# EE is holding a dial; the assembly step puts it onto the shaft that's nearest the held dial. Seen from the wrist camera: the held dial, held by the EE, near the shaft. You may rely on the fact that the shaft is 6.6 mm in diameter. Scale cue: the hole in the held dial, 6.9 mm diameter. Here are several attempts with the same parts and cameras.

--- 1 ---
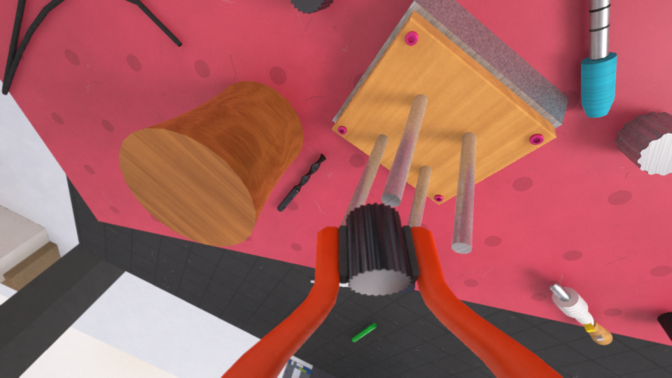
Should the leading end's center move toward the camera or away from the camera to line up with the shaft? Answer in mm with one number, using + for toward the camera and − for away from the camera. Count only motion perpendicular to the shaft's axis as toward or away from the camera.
2.2
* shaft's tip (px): (390, 200)
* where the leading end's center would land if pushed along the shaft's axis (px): (378, 201)
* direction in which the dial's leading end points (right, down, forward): [0.00, -0.75, 0.67]
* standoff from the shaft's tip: 8.3 mm

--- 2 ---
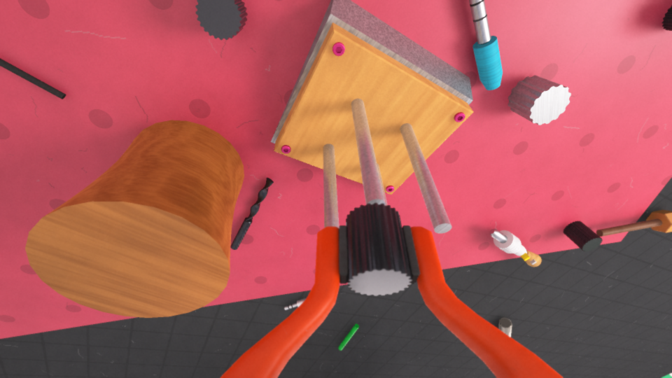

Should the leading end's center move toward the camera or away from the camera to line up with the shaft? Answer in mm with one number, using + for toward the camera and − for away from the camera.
-1.4
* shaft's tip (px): (375, 205)
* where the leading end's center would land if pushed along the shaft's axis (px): (370, 203)
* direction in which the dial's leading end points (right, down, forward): [0.00, -0.75, 0.67]
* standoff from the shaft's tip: 6.7 mm

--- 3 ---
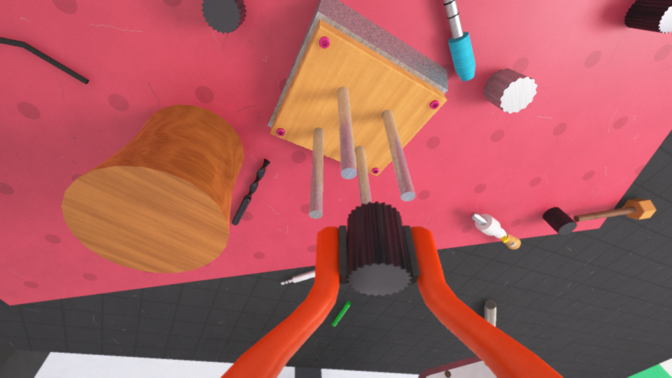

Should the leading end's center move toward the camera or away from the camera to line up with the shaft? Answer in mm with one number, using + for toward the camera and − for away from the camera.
-6.5
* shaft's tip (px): (348, 173)
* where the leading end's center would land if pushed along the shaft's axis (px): (365, 160)
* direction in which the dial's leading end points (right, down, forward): [0.03, -0.69, 0.73]
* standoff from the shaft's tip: 29.3 mm

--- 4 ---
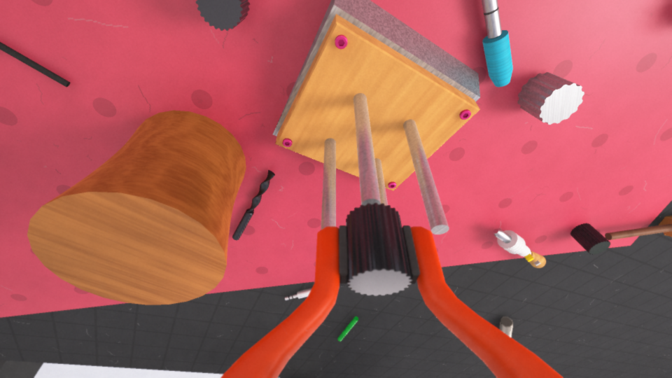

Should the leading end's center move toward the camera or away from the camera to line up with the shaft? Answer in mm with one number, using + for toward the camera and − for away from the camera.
0.0
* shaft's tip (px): (371, 204)
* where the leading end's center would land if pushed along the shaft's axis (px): (371, 204)
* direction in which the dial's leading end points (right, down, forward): [0.00, -0.75, 0.67]
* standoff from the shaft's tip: 6.1 mm
